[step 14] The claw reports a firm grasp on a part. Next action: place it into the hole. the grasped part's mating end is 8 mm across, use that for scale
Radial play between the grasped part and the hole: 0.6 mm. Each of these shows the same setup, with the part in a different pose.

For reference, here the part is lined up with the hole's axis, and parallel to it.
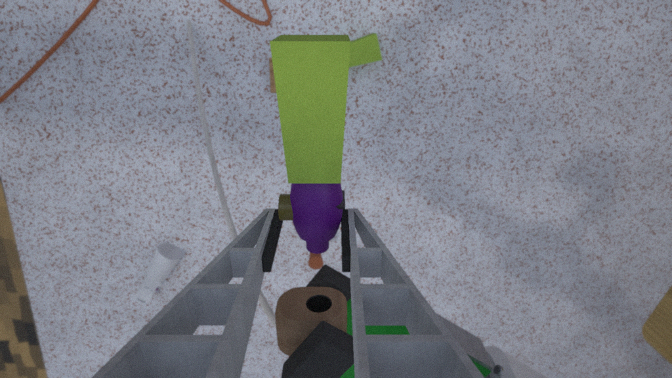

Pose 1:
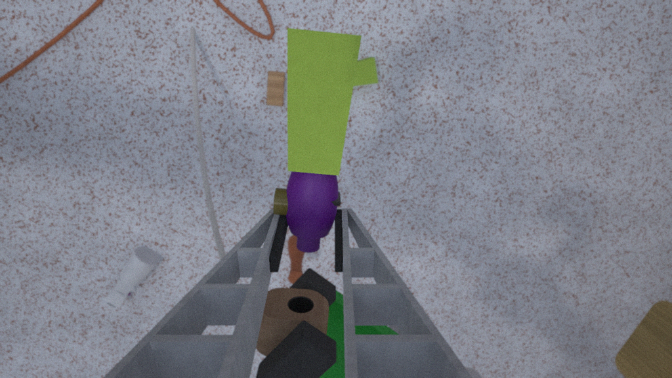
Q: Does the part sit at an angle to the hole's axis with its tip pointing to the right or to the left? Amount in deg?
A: 0 degrees
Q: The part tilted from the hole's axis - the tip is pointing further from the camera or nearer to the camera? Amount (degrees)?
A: Nearer, 6 degrees
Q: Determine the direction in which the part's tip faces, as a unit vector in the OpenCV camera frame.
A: [-0.09, 0.96, 0.27]
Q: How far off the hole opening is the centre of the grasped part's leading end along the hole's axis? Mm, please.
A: 26 mm

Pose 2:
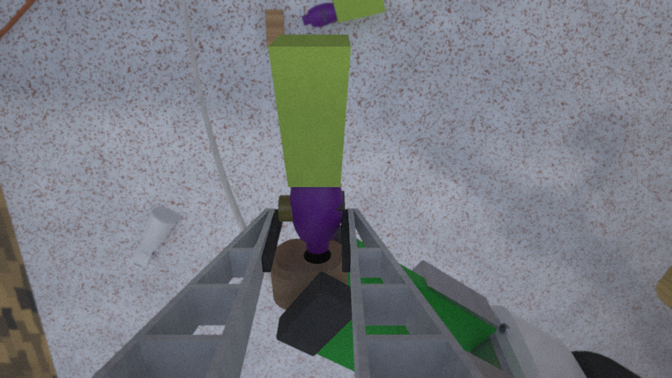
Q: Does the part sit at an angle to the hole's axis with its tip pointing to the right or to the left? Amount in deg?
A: 0 degrees
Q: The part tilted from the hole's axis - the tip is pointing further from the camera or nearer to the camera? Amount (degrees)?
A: Nearer, 1 degree
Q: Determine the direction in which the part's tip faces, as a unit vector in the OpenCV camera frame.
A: [0.00, 0.88, 0.48]
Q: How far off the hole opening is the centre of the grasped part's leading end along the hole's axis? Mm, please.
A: 2 mm

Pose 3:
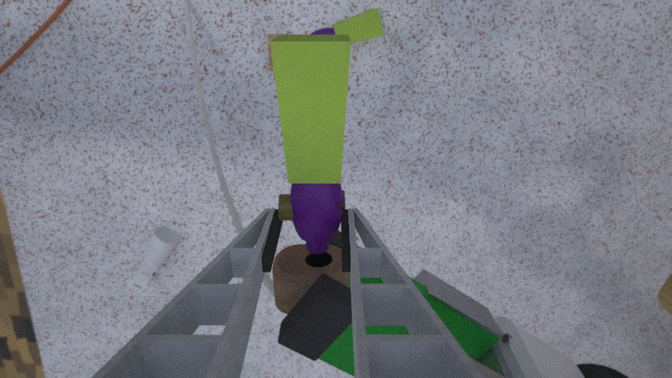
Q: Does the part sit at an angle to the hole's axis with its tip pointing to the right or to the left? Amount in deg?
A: 0 degrees
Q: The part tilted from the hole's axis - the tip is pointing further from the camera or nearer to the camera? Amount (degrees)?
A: 0 degrees
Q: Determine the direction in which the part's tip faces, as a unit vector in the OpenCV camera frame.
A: [0.00, 0.90, 0.43]
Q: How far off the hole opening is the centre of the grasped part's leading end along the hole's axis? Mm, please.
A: 5 mm

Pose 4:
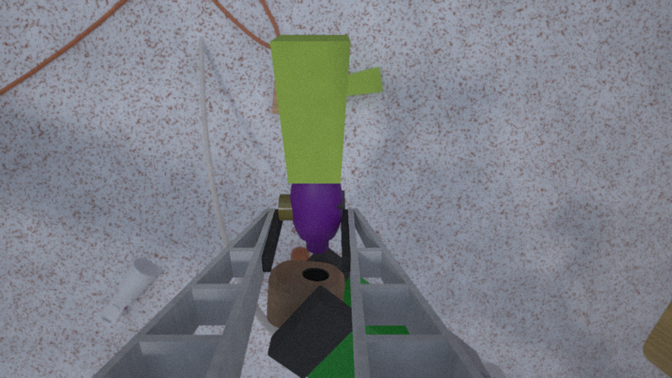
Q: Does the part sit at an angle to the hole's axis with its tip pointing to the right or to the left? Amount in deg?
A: Right, 5 degrees
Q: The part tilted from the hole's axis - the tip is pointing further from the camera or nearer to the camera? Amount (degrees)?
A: Further, 9 degrees
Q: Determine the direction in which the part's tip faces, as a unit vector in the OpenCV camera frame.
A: [0.00, 0.90, 0.43]
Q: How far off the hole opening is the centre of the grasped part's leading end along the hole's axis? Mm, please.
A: 10 mm

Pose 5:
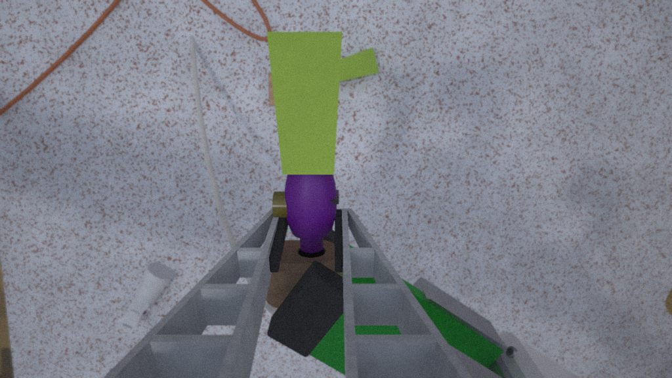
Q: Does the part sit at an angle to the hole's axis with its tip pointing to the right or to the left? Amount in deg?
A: 0 degrees
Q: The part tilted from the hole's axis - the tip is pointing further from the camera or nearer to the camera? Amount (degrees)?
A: 0 degrees
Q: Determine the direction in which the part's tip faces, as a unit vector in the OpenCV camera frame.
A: [0.00, 0.96, 0.29]
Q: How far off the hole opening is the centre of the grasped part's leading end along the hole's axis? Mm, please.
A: 1 mm

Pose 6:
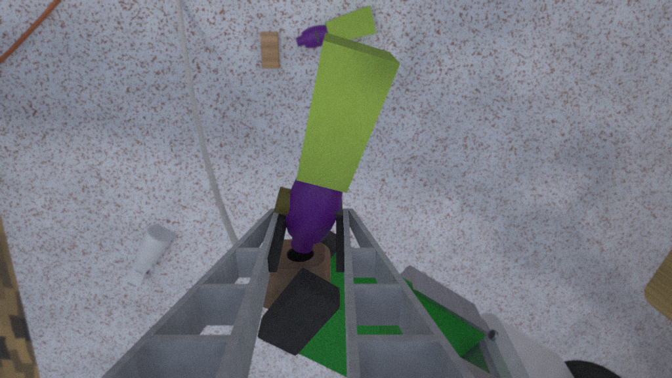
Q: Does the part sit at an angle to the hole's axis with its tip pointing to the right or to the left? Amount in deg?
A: Left, 16 degrees
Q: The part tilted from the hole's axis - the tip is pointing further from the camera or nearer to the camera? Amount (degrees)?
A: Further, 3 degrees
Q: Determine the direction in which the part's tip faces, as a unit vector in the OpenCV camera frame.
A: [-0.27, 0.86, 0.42]
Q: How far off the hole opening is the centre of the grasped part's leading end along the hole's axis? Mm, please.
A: 3 mm

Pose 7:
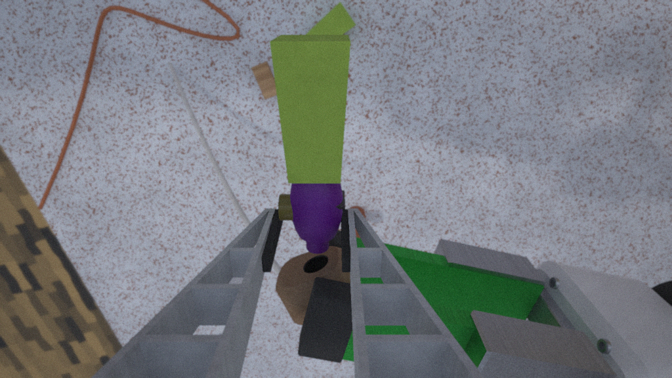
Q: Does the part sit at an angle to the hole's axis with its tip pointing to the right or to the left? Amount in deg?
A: Left, 20 degrees
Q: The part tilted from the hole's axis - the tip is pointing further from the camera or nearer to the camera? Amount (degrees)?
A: Further, 7 degrees
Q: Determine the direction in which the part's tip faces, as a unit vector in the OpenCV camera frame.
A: [0.00, 0.90, 0.43]
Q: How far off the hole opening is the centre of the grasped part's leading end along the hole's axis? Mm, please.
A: 6 mm
